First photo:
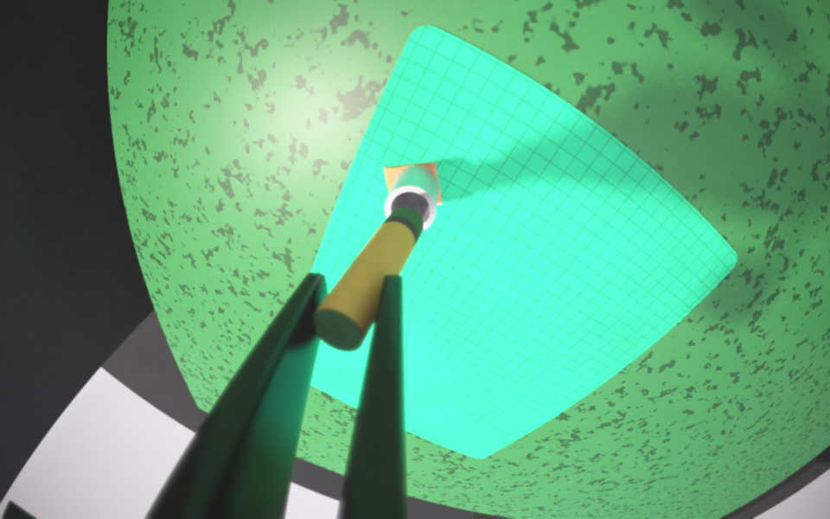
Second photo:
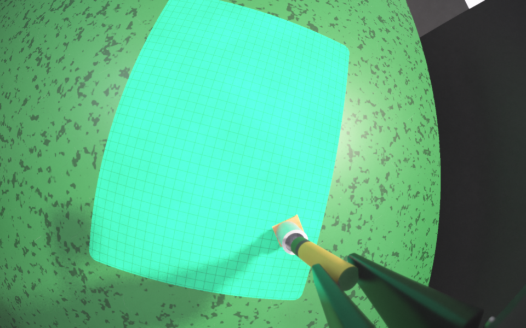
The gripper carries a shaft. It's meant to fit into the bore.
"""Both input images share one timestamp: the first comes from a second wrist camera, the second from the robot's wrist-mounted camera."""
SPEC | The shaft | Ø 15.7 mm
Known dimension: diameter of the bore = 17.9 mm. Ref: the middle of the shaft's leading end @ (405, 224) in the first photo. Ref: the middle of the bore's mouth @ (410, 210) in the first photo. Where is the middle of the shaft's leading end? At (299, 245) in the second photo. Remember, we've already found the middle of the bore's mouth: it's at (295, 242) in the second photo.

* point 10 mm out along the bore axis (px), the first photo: (407, 219)
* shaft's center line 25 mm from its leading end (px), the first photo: (386, 253)
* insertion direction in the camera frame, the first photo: [0.10, -0.54, 0.84]
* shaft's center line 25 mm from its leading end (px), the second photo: (314, 255)
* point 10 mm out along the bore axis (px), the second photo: (298, 246)
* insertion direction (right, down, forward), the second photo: [-0.11, 0.00, 0.99]
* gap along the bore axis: 12.0 mm
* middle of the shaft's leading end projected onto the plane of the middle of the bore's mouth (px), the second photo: (295, 241)
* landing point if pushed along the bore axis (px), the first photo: (408, 212)
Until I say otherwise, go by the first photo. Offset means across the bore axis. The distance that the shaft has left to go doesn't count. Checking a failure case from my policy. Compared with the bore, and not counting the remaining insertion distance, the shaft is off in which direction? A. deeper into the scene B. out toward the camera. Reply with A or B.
A
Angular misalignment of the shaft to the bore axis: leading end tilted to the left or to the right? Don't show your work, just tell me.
right
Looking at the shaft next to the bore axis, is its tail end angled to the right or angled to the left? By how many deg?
left, 9 degrees
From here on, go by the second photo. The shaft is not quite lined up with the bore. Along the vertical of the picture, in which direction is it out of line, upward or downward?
Upward
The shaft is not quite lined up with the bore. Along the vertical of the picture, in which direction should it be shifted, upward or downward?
Downward
